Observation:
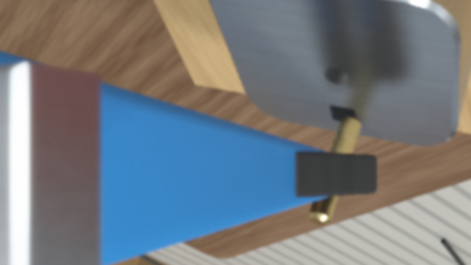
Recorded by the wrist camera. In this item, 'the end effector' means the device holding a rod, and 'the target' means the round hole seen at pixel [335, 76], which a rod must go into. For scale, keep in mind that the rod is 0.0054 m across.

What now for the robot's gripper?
Move the rod 7 mm left and 16 mm toward the camera. Then guide it straight in.
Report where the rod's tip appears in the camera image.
(351, 120)
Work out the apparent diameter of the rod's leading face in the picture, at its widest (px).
14 px
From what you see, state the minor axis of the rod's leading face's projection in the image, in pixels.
8 px
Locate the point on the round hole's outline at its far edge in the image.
(333, 83)
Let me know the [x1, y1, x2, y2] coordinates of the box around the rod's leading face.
[345, 116, 358, 125]
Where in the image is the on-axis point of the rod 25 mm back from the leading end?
(322, 207)
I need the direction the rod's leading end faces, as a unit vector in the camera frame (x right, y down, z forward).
[0.23, -0.84, 0.48]
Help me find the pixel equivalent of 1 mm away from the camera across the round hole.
2.5
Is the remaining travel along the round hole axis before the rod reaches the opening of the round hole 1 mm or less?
Yes
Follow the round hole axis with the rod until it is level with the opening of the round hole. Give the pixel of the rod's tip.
(352, 120)
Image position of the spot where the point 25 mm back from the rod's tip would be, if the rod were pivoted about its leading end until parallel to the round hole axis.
(322, 207)
